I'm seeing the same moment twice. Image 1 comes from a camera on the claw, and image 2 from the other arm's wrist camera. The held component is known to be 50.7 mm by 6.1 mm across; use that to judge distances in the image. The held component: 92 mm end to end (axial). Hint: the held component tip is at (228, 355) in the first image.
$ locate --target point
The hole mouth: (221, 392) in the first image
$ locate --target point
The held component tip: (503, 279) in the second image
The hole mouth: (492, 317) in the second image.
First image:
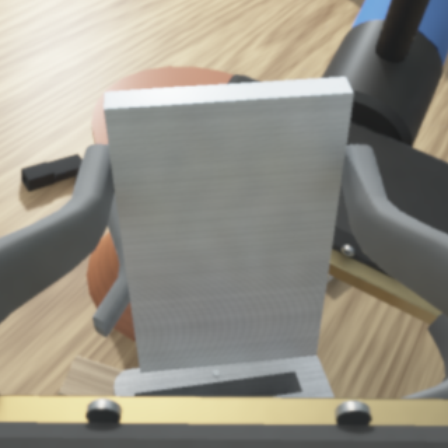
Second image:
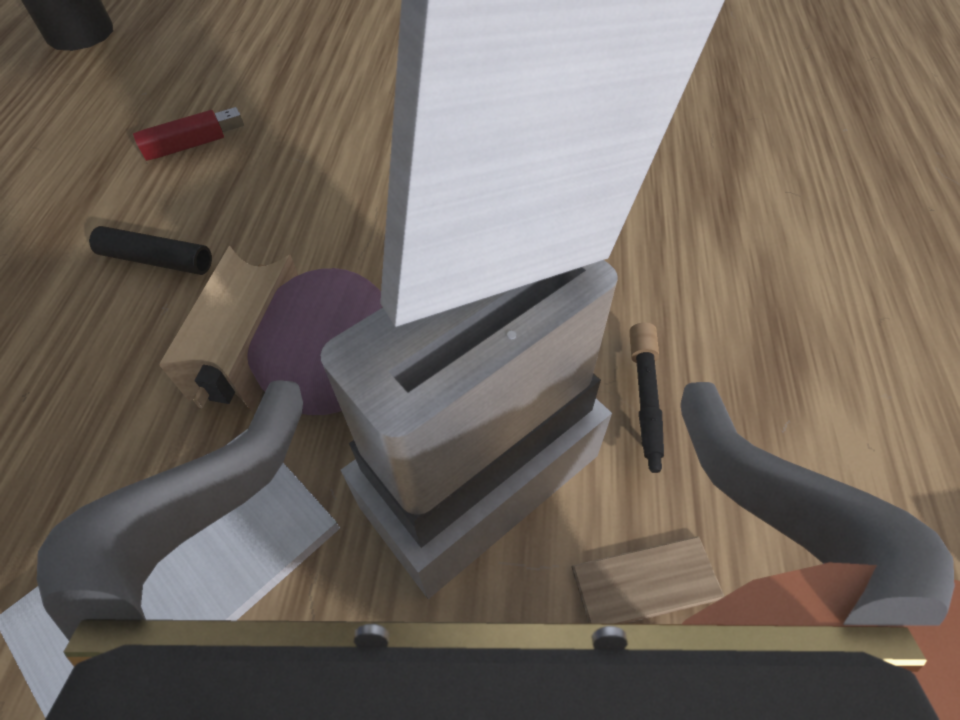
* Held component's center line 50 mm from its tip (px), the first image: (228, 234)
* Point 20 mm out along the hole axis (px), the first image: (235, 354)
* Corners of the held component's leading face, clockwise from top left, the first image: (140, 354), (311, 337), (316, 356), (140, 373)
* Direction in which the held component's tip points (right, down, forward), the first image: [0.01, 0.81, 0.59]
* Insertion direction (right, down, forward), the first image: [-0.20, 0.79, 0.58]
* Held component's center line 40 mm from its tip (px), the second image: (557, 87)
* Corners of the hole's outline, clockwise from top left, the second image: (388, 371), (565, 253), (586, 270), (407, 393)
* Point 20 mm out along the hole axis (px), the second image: (492, 254)
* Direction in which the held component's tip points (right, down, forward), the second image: [-0.18, 0.62, 0.77]
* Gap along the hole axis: 15.2 mm
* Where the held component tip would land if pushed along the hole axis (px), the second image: (502, 325)
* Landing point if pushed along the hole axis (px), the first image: (217, 383)
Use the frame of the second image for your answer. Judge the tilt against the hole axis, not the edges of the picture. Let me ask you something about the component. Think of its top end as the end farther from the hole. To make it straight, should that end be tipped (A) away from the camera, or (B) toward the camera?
B
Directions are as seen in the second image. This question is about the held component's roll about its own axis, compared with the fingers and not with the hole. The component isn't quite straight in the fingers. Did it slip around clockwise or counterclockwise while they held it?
It slipped around counterclockwise, 7 degrees.
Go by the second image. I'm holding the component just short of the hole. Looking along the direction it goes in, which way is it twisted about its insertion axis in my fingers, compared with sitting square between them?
Counterclockwise
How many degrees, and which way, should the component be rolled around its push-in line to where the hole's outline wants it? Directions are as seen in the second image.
9° counterclockwise.
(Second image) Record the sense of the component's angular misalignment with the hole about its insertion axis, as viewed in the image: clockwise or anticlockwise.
clockwise
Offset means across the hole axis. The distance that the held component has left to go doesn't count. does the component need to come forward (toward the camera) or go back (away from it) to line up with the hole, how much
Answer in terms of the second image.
back, 2.1 mm
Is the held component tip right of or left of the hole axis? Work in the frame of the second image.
Right
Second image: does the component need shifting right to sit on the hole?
no
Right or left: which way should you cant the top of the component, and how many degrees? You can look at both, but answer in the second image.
Left, 11 degrees
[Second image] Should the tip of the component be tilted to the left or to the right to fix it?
The tip should be tilted to the right.
